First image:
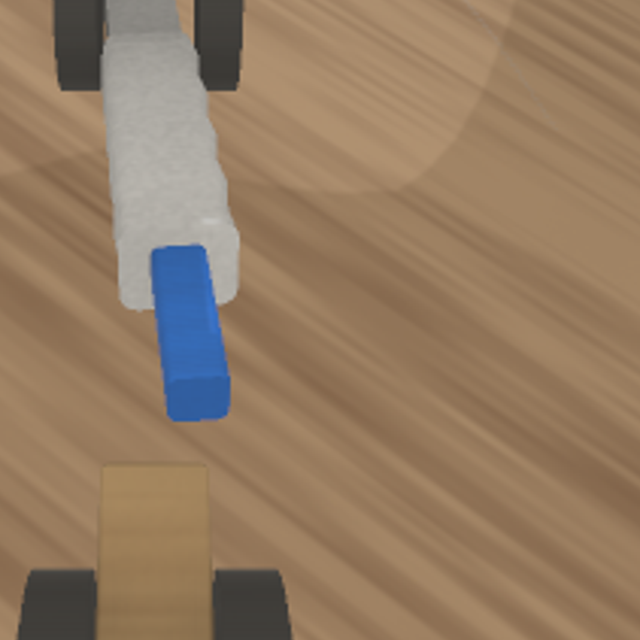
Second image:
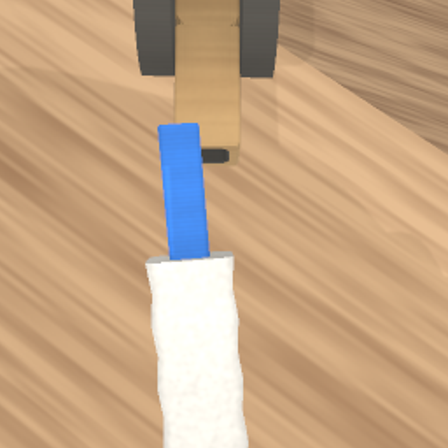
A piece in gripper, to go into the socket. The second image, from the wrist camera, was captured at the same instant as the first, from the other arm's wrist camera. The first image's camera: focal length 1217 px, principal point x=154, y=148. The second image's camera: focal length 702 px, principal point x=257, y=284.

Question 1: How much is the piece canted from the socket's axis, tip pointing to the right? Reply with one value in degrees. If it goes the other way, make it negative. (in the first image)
5

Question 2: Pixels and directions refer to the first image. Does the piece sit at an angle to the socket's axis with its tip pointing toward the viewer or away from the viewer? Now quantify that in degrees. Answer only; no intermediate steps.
Toward, 17°

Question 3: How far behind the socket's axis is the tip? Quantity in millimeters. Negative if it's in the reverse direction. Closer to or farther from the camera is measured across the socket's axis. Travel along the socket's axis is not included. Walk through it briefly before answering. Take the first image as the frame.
The first image: tip at x=198, y=399, socket at x=154, y=482
The second image: tip at x=178, y=125, socket at x=207, y=156
Let g be the gap along the axis, d the offset away from the first image's camera, and s the offset to the right in the first image
s ≈ 3.0 mm
In the first image it looks 5.1 mm out along the axis: 0.92 g - 0.39 d + 0.01 s = 5.1
In the second image it looks -3.0 mm out along the axis: 0.94 g + 0.34 d = -3.0
Solving: g = 0.8 mm, d = -11.1 mm
Final answer: -11.1

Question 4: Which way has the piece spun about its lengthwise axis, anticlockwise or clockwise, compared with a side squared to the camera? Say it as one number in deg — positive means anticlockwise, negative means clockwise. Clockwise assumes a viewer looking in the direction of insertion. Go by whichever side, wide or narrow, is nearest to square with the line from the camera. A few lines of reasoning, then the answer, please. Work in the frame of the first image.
Across its tip, its midline runs from x=167, y=401 to x=230, y=397
Square to the camera, that would run from x=167, y=404 to x=230, y=394
So it's rolled about 7° anticlockwise
Final answer: 7

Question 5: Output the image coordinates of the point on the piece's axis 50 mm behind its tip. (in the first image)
x=141, y=26

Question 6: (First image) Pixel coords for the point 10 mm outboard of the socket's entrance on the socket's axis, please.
x=154, y=357

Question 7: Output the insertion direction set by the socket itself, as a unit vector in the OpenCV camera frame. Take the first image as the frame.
[0.00, 0.78, -0.62]

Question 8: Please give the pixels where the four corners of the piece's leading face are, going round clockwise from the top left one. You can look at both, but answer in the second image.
x=156, y=124, x=198, y=122, x=199, y=125, x=159, y=128

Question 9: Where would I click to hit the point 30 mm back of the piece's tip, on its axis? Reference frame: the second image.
x=203, y=414

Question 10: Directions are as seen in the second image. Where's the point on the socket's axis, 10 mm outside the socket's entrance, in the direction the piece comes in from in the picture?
x=207, y=240

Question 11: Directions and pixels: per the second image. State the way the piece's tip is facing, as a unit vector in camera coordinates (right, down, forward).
[-0.07, -0.99, -0.14]

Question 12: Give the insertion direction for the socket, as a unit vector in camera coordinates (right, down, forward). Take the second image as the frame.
[-0.01, -0.99, 0.17]

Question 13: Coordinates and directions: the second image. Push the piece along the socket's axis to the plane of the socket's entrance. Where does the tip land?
x=178, y=117

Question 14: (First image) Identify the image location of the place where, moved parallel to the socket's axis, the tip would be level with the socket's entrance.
x=199, y=411

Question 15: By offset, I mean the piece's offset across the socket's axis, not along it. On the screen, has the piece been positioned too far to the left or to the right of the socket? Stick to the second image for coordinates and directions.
It has been positioned too far to the left.
